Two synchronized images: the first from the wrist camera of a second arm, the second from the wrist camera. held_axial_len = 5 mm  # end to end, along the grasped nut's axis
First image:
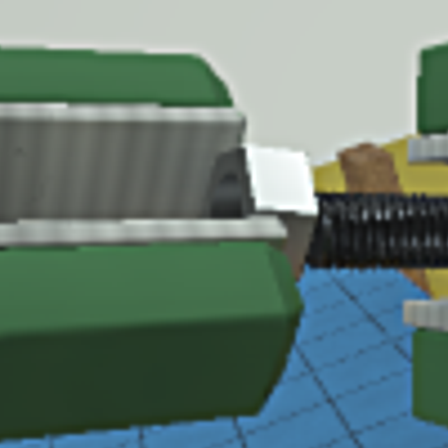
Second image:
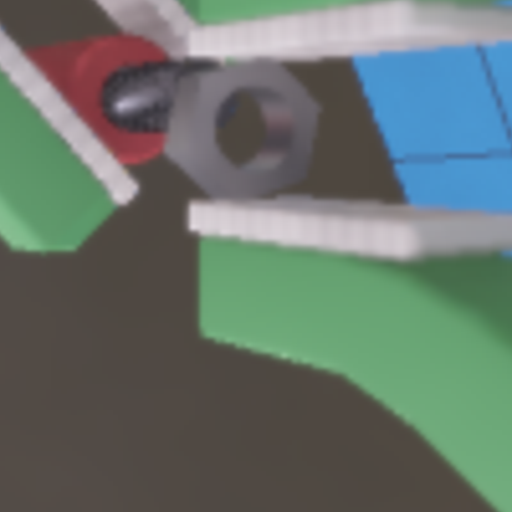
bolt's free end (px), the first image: (311, 230)
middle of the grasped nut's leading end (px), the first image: (289, 221)
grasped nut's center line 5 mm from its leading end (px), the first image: (226, 214)
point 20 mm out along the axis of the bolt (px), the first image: (23, 227)
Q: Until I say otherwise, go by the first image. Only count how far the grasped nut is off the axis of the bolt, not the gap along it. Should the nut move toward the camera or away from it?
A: toward
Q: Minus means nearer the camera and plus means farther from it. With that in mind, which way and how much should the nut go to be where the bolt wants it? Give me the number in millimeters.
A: -3 mm
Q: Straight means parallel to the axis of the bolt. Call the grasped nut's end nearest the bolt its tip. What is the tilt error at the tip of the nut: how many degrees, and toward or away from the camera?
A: 4° away from the camera
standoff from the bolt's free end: 1 mm
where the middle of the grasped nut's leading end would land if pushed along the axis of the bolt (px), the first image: (297, 221)
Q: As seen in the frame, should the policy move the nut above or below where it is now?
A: Below
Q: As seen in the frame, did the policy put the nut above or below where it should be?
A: Above
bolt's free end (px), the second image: (206, 94)
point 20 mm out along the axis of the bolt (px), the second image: (355, 85)
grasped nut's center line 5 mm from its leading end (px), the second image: (254, 128)
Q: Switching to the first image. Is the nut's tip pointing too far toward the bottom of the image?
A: Yes
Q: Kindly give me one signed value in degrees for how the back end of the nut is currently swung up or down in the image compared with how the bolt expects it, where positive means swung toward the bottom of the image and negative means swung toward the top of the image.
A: -5°
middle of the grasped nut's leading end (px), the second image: (227, 128)
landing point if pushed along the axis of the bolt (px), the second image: (223, 128)
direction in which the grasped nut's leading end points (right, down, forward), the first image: [0.84, 0.14, 0.53]
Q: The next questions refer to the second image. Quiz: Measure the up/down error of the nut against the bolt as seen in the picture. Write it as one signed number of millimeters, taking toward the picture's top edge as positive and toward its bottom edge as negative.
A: -3 mm
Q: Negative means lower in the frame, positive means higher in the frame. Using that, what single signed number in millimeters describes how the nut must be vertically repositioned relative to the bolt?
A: +3 mm
